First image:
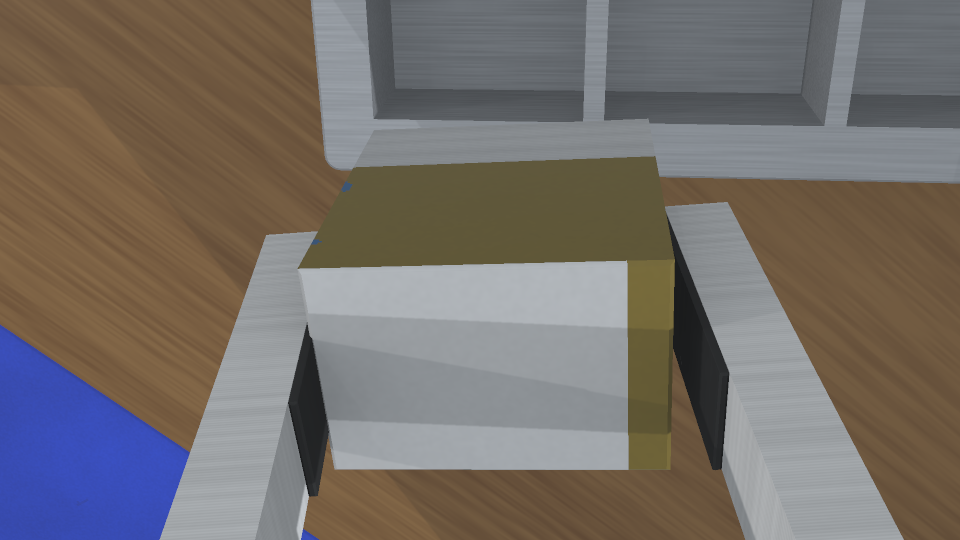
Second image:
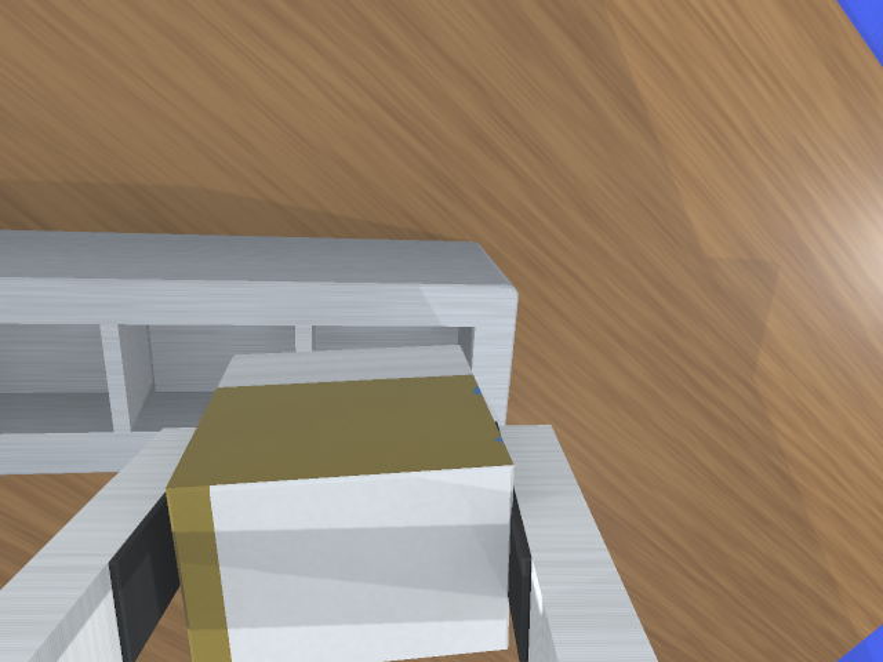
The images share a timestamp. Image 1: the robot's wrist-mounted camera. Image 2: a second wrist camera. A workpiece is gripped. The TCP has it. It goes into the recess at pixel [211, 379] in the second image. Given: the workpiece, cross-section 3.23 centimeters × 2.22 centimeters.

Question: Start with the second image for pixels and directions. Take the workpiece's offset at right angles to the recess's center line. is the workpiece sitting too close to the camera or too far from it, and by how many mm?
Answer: too close to the camera, 18 mm

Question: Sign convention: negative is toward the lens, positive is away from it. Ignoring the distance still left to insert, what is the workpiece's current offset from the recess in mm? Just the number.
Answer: -18

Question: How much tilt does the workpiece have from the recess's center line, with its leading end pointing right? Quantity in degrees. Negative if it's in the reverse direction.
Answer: 1

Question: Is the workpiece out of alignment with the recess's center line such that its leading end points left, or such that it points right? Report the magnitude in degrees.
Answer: 1° right

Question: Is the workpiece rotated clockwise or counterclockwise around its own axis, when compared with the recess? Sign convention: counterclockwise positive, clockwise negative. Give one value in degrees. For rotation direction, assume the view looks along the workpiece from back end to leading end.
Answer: 3

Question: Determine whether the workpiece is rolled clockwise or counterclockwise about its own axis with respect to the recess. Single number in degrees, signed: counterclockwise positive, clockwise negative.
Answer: 3

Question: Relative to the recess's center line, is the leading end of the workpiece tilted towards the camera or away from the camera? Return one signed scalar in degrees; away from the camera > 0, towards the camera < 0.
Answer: 2

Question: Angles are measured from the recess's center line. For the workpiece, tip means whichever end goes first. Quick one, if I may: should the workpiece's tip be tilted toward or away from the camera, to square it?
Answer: Toward
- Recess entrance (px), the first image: (719, 48)
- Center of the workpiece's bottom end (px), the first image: (514, 209)
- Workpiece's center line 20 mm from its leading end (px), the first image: (503, 288)
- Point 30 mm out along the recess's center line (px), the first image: (748, 102)
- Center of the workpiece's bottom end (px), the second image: (352, 418)
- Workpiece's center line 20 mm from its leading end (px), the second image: (351, 489)
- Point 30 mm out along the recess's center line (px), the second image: (176, 456)
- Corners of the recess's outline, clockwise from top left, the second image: (117, 324), (295, 325), (297, 429), (130, 432)
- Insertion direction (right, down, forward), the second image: [-0.13, -0.35, 0.93]
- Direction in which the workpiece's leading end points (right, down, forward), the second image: [-0.12, -0.31, 0.94]
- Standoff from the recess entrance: 39 mm
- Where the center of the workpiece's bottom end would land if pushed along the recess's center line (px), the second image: (351, 328)
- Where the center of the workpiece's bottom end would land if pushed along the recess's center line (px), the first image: (532, 118)

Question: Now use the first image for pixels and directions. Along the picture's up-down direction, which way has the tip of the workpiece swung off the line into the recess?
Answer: Upward

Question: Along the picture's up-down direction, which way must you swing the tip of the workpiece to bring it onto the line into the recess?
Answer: Downward

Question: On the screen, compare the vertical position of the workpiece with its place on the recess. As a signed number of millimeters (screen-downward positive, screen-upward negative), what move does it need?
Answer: -12 mm

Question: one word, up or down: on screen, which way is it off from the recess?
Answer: down
